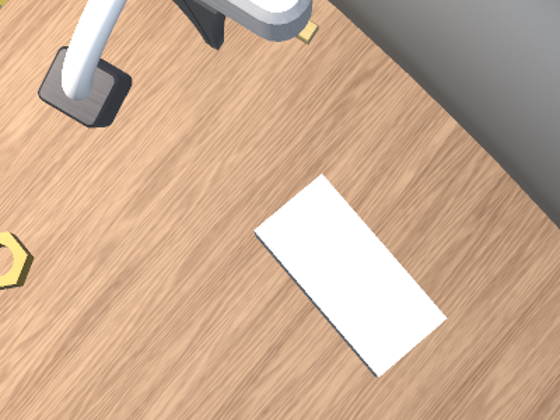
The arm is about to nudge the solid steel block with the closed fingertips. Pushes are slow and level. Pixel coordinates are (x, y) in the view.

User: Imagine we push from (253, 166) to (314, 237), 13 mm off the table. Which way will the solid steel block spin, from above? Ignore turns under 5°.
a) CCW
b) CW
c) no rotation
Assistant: c
